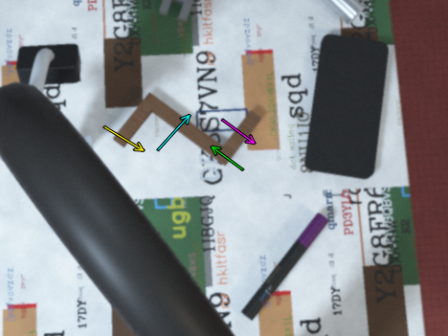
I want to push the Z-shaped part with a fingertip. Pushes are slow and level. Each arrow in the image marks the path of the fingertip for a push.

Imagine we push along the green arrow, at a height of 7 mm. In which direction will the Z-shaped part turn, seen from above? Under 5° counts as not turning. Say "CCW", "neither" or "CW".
neither

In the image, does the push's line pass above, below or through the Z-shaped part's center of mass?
Through it

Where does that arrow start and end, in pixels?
From [242, 169] to [212, 146]
